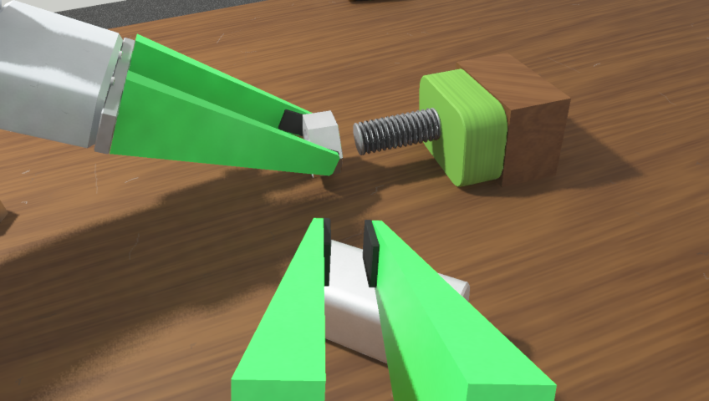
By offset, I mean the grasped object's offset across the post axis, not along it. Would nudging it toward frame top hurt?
Yes

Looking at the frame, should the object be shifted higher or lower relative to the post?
Lower

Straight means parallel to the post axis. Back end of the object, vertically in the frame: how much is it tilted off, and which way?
2°, up

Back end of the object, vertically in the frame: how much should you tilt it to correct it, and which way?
2°, down
